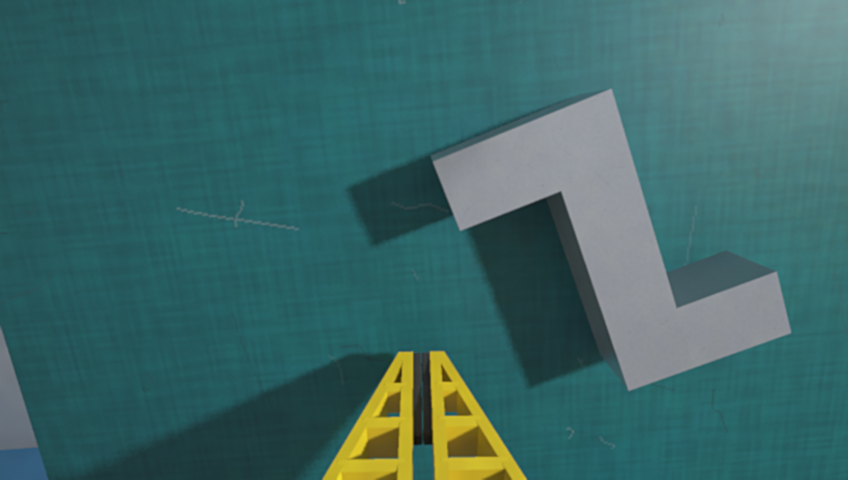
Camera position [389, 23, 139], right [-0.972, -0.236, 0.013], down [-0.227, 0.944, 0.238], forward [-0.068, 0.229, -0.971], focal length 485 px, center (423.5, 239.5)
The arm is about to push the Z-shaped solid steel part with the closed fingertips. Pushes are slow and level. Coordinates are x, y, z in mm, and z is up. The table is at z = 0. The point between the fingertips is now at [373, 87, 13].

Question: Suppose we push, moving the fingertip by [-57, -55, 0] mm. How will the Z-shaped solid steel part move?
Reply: It slides, and turns counterclockwise by about 35° (seen from above).

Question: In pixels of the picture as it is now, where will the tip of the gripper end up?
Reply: [675, 220]

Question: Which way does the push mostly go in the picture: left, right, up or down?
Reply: right

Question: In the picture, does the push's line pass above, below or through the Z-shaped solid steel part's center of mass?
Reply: Below it
